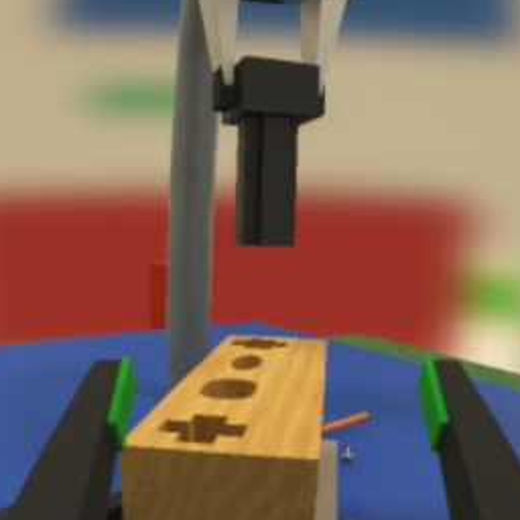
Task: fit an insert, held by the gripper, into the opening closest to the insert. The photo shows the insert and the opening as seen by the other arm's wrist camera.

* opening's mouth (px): (259, 343)
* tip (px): (264, 245)
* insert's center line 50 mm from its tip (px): (266, 157)
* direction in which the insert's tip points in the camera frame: [-0.03, 0.96, 0.27]
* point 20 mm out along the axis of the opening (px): (260, 308)
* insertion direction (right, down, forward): [-0.03, 0.96, 0.27]
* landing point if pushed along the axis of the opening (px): (261, 343)
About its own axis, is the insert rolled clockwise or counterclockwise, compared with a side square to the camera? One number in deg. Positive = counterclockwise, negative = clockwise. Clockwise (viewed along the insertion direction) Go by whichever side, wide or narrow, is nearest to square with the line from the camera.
18
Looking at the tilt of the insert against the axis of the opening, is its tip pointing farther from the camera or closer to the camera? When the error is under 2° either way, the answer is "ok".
ok
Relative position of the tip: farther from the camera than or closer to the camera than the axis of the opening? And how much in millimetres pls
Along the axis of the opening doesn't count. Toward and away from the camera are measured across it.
Can't tell exactly from this view: somewhere between 14.0 mm closer and 12.0 mm farther. A closer look or another angle would help.
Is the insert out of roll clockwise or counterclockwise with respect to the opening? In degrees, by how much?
counterclockwise, 25°
